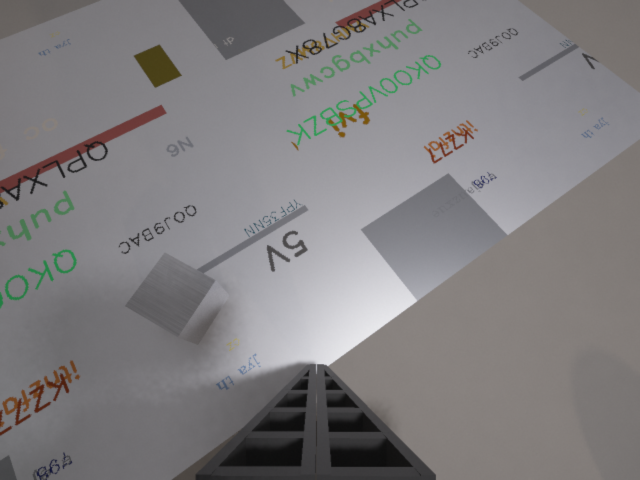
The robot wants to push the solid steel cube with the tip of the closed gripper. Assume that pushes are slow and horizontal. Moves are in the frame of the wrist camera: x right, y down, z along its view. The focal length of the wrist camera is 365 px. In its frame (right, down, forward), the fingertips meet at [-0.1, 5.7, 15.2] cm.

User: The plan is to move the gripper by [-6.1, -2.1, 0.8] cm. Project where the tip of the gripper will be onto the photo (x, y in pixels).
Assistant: [177, 322]

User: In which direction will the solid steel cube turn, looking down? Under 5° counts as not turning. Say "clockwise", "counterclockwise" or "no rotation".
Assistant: clockwise

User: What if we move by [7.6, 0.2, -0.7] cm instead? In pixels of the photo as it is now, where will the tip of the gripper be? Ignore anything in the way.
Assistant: [508, 389]
